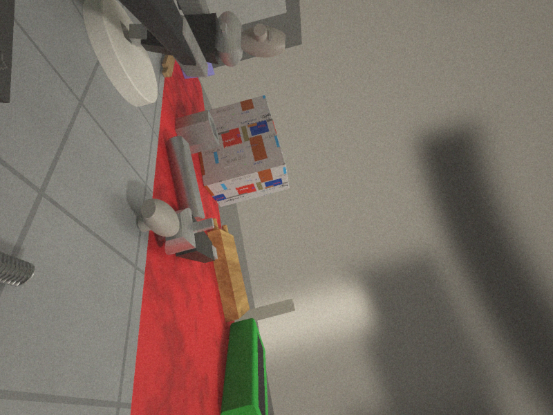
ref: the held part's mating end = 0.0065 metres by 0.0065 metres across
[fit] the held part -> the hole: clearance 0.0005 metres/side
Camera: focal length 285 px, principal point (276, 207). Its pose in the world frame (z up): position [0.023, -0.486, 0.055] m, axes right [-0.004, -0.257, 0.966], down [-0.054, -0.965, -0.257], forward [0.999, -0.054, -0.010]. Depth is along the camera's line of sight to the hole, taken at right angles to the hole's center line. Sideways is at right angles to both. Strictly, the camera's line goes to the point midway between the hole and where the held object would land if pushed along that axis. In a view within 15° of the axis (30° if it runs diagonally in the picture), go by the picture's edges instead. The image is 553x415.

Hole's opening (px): (126, 33)
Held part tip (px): (132, 35)
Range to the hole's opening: 16.8 cm
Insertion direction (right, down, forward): [-0.97, 0.26, 0.01]
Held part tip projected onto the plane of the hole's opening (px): (128, 36)

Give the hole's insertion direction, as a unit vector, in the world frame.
[0.00, 0.00, -1.00]

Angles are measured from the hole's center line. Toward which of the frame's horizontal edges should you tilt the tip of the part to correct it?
Toward the bottom edge

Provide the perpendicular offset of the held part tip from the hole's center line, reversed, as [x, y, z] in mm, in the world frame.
[-1.0, 0.9, 0.0]

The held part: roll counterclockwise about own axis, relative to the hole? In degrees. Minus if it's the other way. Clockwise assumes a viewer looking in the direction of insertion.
-2

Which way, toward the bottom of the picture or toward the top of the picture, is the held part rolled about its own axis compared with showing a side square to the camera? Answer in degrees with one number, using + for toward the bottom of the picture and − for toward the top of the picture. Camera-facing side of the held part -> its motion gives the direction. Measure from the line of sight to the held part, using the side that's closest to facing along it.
-30

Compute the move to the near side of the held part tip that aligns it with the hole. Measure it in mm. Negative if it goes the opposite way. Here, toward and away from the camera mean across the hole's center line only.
0.4
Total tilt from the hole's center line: 18°
